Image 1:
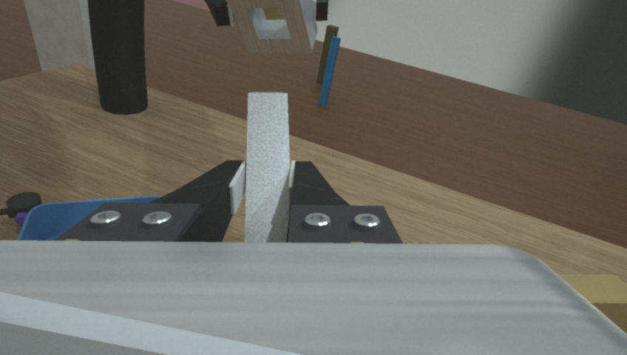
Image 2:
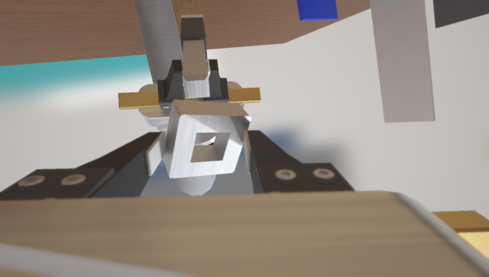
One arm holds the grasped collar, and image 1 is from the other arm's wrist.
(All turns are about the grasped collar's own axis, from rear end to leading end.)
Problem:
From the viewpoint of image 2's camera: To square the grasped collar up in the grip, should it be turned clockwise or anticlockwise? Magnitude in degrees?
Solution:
17° anticlockwise
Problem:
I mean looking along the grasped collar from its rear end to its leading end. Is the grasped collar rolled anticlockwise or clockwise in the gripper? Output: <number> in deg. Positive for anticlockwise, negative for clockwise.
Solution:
-17
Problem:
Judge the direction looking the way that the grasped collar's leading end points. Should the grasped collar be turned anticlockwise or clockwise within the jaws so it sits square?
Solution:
anticlockwise
